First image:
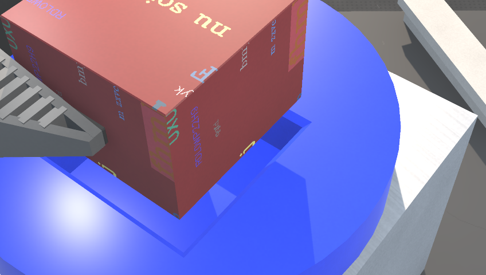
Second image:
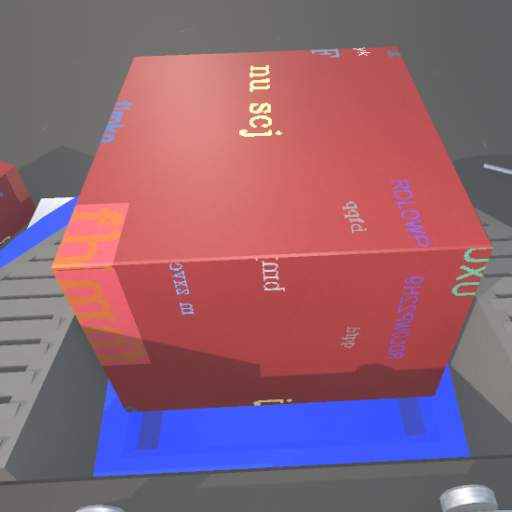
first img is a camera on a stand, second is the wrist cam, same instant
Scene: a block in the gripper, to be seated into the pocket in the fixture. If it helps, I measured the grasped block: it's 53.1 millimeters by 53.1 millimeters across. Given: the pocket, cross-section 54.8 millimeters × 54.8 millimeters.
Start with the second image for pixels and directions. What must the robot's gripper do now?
It's lined up and straight, so slide it straight in.
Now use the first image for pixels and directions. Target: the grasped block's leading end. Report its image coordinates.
[170, 110]
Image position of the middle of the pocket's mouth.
[173, 136]
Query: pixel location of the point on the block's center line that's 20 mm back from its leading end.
[164, 59]
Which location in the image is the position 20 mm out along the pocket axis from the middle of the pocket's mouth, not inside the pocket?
[167, 89]
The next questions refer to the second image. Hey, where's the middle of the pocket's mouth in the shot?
[277, 311]
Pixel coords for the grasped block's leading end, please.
[276, 279]
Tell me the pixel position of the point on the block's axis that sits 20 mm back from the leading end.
[273, 213]
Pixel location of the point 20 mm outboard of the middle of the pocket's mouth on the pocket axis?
[275, 254]
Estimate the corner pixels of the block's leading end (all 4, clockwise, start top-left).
[167, 199], [376, 190], [434, 396], [126, 413]
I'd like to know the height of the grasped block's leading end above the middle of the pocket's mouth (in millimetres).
11.5
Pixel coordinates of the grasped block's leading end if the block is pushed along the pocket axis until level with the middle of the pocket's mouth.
[277, 310]
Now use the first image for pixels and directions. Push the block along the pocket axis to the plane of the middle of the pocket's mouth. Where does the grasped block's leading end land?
[173, 136]
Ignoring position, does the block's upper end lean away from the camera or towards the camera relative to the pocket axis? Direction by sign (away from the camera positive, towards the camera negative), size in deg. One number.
0
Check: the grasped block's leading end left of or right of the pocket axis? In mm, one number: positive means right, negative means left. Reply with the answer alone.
+0.1
